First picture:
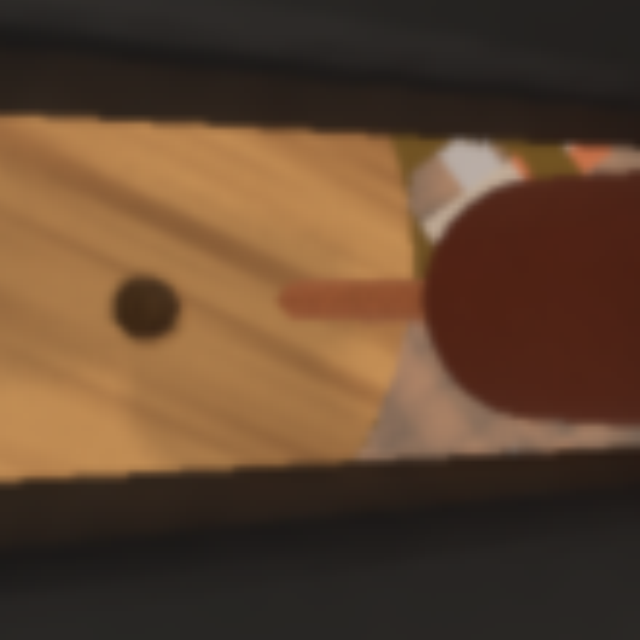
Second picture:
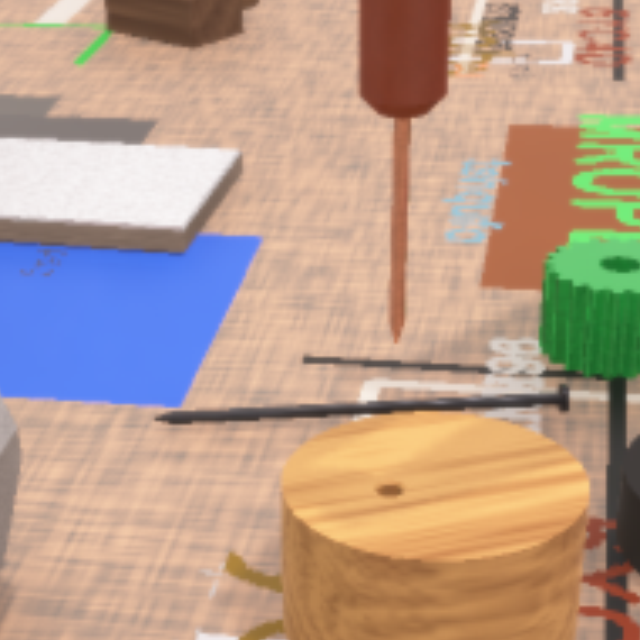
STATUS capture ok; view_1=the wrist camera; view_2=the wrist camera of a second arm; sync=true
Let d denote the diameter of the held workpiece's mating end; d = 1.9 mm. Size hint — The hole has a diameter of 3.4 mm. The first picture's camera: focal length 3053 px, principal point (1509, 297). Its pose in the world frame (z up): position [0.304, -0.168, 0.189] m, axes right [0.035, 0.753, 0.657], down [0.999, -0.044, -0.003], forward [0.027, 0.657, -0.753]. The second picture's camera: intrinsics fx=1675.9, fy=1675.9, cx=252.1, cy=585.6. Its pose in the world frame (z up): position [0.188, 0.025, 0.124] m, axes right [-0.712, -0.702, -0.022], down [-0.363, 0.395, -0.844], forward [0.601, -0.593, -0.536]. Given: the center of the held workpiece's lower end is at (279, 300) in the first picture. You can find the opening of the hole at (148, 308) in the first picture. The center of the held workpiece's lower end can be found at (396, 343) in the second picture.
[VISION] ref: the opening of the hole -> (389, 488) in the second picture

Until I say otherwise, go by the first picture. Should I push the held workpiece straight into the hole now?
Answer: Yes. It's lined up and straight, so slide it straight in.
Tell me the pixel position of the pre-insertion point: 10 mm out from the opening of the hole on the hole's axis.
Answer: (212, 308)
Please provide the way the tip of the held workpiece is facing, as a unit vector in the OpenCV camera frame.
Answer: [-0.66, 0.00, 0.75]
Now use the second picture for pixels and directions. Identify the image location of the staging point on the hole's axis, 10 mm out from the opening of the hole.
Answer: (391, 417)
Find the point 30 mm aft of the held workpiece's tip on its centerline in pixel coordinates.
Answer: (402, 92)
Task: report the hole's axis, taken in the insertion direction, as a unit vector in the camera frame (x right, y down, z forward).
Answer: [0.02, 0.84, 0.54]
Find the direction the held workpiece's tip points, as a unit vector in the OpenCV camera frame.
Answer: [0.02, 0.84, 0.54]
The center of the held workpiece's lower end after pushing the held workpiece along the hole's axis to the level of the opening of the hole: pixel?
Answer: (392, 489)
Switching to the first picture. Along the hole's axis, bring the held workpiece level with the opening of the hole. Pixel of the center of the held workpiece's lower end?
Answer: (145, 301)
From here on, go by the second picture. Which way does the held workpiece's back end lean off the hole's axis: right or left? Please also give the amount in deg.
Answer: 0°
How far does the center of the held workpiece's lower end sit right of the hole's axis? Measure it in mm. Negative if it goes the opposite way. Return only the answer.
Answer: 0.4
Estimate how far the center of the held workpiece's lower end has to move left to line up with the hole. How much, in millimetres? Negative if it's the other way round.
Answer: 0.4
